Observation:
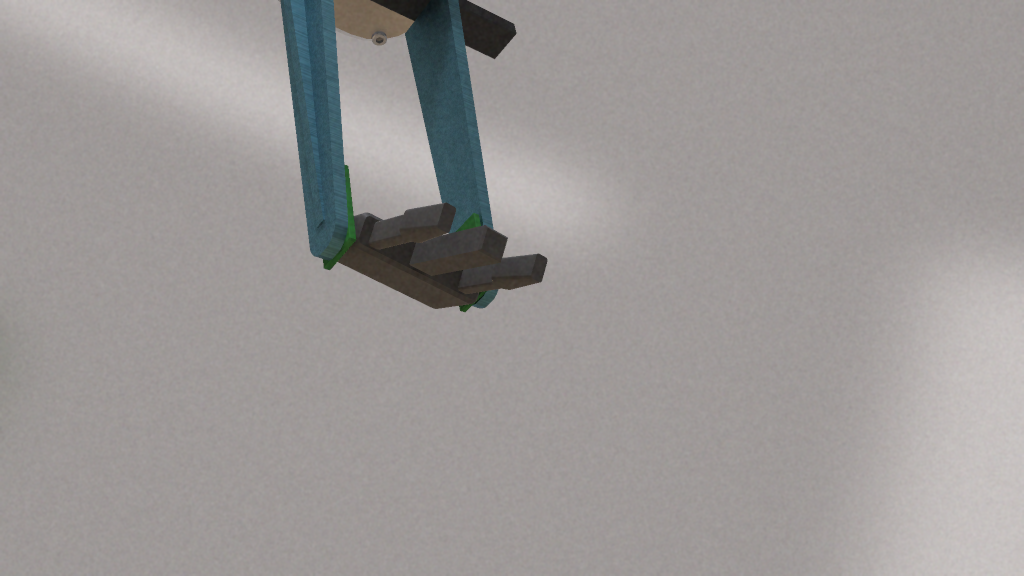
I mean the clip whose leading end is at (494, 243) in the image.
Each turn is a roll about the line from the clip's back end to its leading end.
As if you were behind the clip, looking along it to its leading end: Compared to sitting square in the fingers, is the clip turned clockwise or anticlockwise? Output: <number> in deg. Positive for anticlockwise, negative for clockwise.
+8
